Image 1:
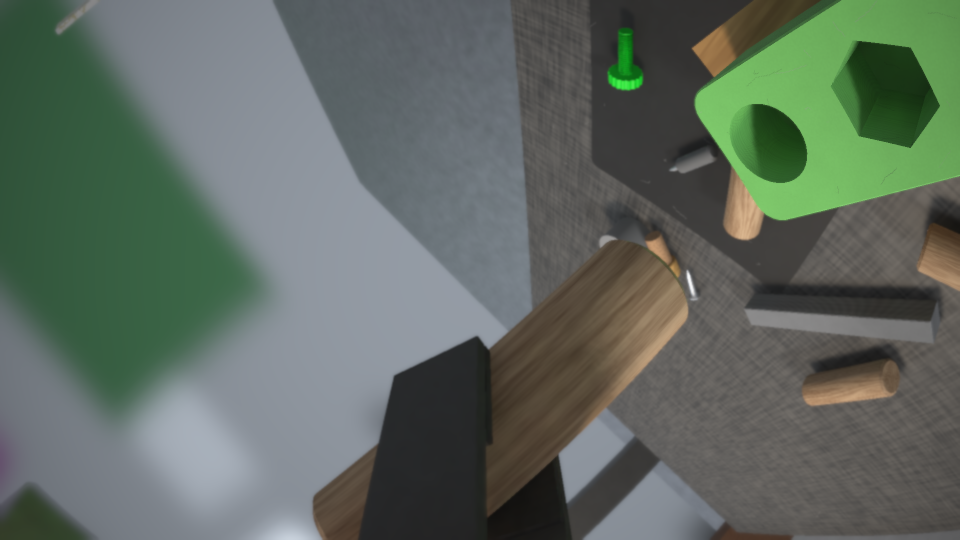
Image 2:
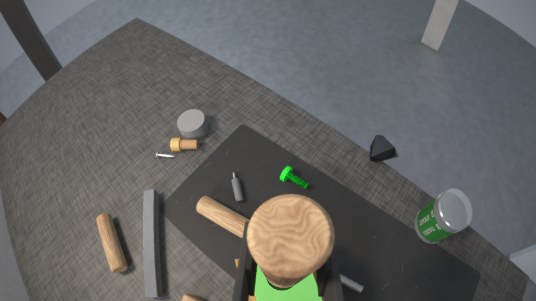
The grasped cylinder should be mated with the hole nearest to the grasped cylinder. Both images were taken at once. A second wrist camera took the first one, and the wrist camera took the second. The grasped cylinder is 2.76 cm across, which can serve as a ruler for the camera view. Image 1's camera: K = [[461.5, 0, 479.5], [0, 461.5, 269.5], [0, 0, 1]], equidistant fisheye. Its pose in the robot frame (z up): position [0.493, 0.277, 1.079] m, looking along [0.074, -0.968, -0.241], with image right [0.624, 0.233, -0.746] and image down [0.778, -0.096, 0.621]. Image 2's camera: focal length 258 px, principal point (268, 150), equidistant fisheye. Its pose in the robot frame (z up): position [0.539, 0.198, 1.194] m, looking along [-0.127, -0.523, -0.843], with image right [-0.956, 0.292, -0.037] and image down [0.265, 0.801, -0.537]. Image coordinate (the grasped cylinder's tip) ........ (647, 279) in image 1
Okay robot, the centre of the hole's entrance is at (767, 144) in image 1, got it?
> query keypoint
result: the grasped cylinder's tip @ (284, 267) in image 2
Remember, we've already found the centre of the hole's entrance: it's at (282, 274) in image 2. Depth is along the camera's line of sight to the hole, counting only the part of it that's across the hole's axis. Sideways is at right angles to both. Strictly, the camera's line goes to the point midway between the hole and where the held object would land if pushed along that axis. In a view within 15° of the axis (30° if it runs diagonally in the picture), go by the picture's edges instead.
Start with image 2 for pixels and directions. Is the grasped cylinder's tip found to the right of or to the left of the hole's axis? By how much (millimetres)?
0 mm
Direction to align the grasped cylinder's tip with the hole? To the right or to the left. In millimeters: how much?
0 mm
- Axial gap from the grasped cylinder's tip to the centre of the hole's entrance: 70 mm
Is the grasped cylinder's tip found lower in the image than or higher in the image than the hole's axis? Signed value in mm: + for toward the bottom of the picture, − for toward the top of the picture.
+1
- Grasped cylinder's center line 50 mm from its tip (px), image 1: (498, 424)
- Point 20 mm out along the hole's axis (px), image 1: (741, 175)
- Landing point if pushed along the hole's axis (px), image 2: (282, 275)
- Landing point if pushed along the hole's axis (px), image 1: (768, 143)
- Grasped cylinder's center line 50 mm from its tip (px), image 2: (286, 255)
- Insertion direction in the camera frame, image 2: [0.04, 0.54, 0.84]
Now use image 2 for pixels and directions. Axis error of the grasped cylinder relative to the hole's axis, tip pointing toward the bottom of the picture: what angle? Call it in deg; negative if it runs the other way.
0.0
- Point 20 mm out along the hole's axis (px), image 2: (282, 272)
